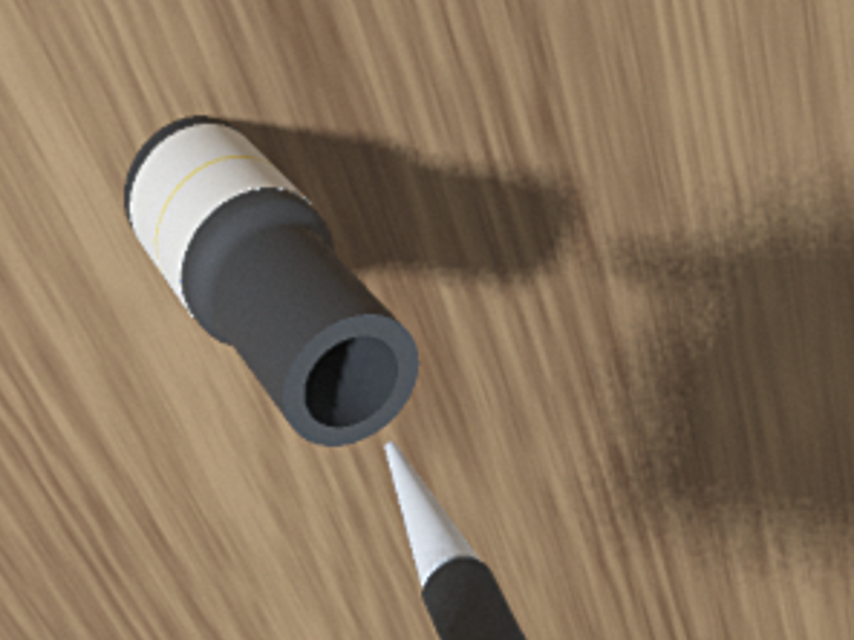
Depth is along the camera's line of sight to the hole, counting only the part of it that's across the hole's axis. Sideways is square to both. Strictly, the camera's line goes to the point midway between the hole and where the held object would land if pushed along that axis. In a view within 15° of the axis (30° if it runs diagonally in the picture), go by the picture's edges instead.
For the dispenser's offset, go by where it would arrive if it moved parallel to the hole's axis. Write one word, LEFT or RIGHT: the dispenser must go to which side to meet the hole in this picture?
RIGHT

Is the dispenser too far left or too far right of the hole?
left

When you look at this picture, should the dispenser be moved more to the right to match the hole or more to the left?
right

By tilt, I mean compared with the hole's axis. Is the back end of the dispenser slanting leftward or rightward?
It slants leftward.

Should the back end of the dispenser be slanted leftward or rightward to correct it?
It should be slanted rightward.

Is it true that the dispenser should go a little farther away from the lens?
No
